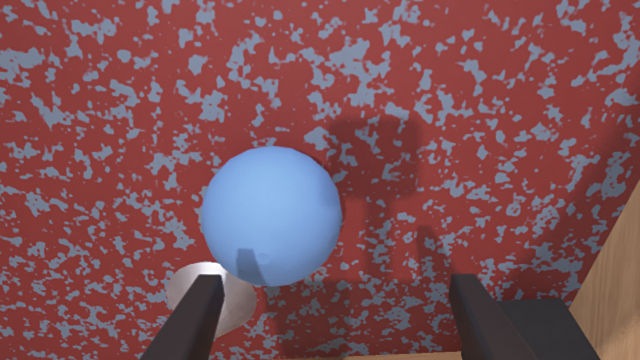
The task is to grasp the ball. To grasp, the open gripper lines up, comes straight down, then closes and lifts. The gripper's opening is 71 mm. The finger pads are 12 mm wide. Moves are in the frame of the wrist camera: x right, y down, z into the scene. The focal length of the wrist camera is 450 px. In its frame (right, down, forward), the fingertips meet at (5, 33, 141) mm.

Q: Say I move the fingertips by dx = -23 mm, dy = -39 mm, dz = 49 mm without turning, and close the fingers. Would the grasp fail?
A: Yes

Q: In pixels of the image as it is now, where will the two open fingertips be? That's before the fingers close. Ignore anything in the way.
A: (193, 166) and (360, 165)

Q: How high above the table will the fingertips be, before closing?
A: 41 mm

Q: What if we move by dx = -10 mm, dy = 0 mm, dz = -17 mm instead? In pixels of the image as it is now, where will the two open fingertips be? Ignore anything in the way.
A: (174, 299) and (430, 299)
